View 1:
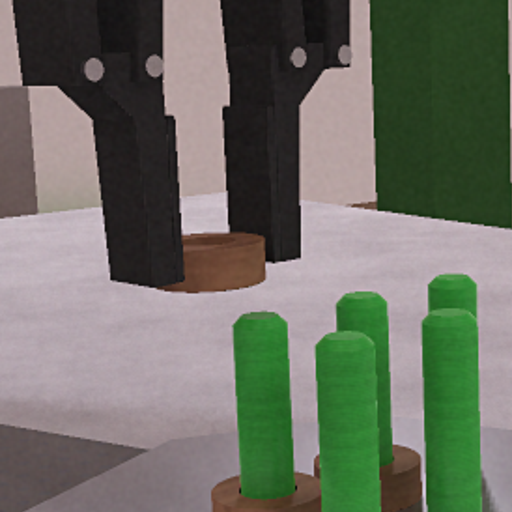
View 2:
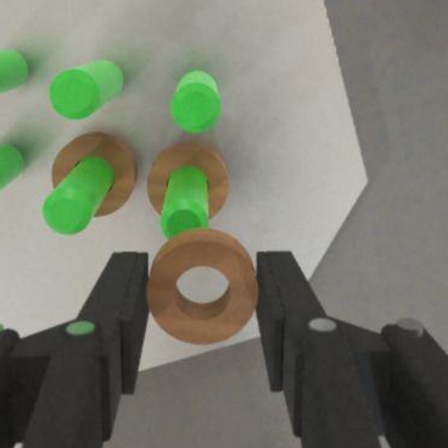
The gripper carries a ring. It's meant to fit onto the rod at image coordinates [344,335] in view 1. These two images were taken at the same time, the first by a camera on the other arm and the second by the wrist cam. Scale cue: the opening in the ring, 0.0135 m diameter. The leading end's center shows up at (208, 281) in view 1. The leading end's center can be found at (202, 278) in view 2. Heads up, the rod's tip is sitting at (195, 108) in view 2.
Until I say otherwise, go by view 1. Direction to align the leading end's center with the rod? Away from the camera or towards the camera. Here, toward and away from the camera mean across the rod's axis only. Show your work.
Leading end at (208, 281), rod at (344, 335)
Gap along the axis ≈ 7.3 mm
Pushed straight on, it lands at (210, 313)
Its miss has a component of 29.3 px away from the camera
Scale that way ≈ 0.98 px/mm
Offset = 29.3 / 0.98 = 29.9 mm
Answer: towards
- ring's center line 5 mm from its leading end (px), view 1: (207, 260)
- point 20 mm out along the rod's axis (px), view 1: (340, 240)
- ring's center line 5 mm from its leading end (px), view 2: (202, 286)
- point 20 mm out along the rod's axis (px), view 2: (194, 119)
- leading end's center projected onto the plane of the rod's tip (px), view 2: (202, 267)
